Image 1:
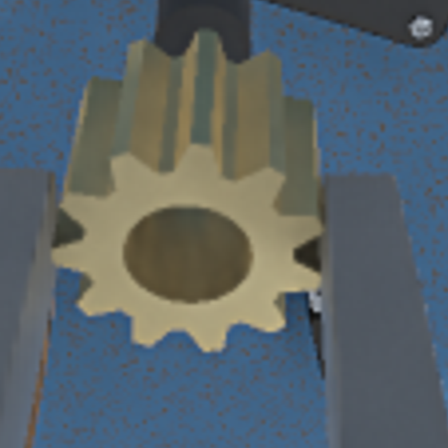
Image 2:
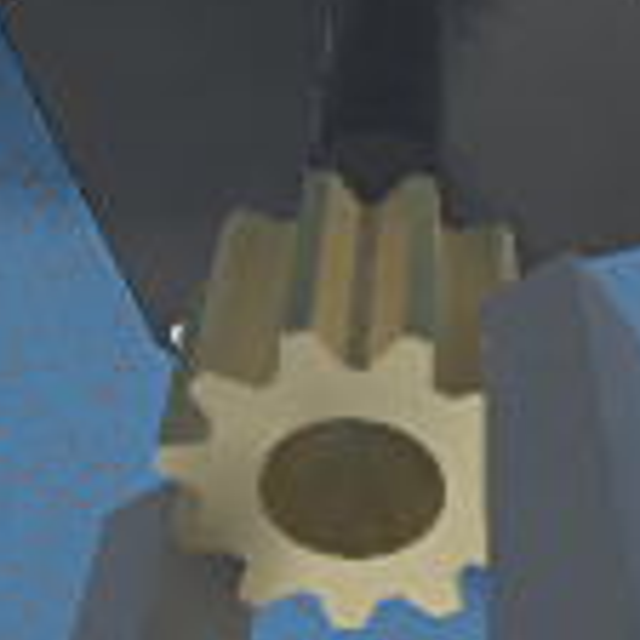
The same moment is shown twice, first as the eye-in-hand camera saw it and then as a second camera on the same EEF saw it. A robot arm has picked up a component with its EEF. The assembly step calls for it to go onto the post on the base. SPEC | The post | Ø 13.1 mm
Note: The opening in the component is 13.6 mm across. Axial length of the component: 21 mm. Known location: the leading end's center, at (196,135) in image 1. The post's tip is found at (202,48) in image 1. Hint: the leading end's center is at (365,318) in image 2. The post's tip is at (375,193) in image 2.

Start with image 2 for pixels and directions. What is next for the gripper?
It's lined up and straight, so slide it straight on.
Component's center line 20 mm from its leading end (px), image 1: (188,248)
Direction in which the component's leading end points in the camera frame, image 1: [0.04, -0.61, 0.79]
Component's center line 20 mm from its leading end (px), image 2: (352,480)
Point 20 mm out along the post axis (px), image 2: (365,321)
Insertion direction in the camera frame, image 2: [0.04, -0.61, 0.79]
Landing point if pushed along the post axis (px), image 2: (375,194)
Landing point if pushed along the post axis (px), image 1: (202,47)
